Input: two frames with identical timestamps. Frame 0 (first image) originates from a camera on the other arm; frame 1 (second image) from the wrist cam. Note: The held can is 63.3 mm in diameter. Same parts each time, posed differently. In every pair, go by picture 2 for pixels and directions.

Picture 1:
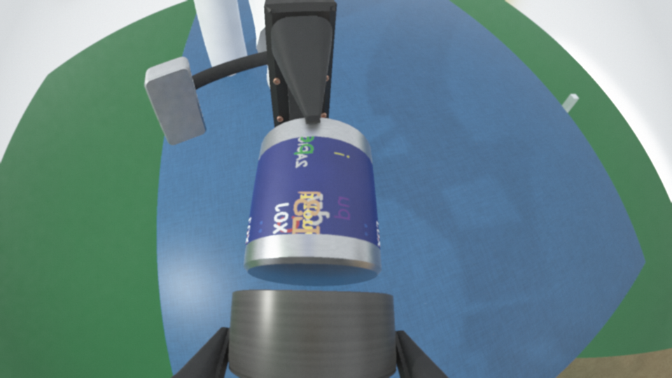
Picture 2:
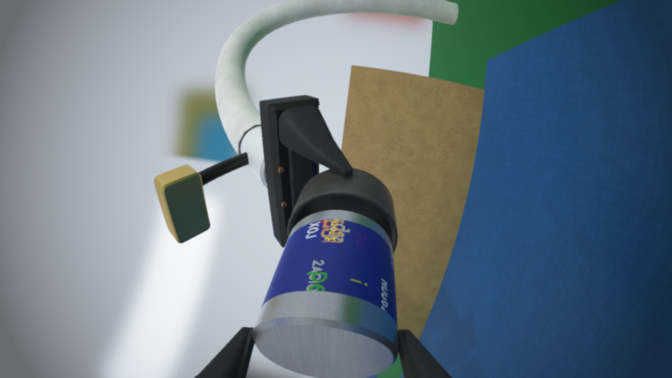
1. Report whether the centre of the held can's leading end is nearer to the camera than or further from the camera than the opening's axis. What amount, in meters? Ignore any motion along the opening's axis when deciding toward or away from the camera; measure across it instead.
nearer, 0.0003 m

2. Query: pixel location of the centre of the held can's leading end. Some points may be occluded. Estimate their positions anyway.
[339, 251]

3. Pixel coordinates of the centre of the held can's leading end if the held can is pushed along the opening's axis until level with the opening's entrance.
[341, 240]

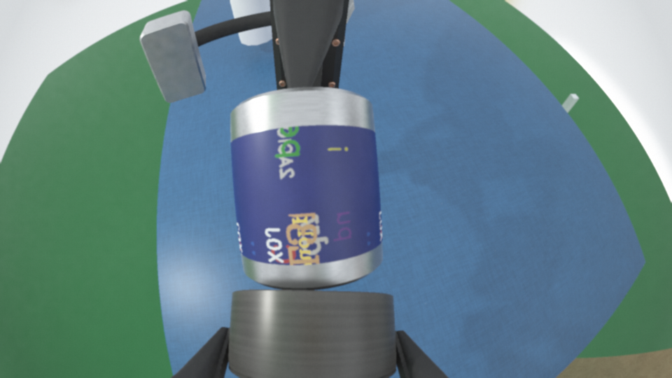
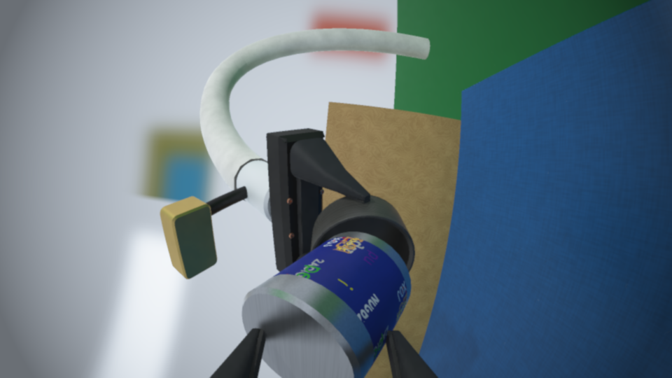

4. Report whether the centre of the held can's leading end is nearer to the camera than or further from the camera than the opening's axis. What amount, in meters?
nearer, 0.0006 m

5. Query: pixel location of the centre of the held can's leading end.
[362, 278]

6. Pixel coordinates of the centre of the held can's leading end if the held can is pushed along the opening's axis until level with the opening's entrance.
[359, 262]

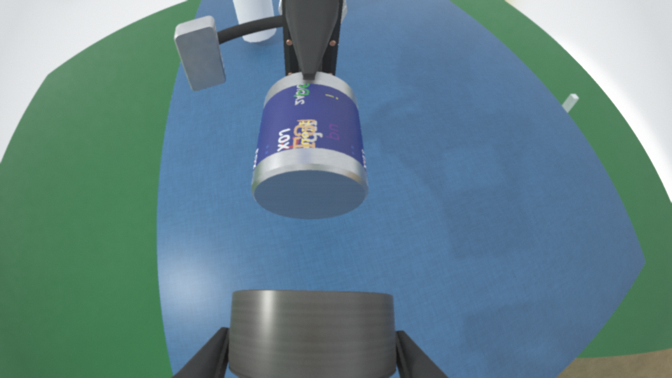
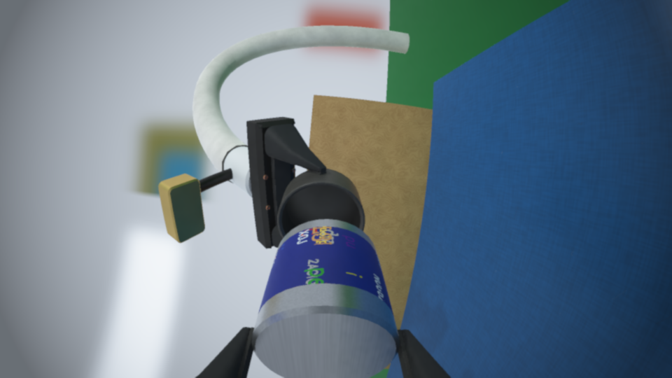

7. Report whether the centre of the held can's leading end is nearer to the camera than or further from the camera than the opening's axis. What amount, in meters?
nearer, 0.0027 m

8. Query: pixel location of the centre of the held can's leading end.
[326, 262]

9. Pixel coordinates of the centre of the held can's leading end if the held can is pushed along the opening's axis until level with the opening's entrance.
[325, 220]
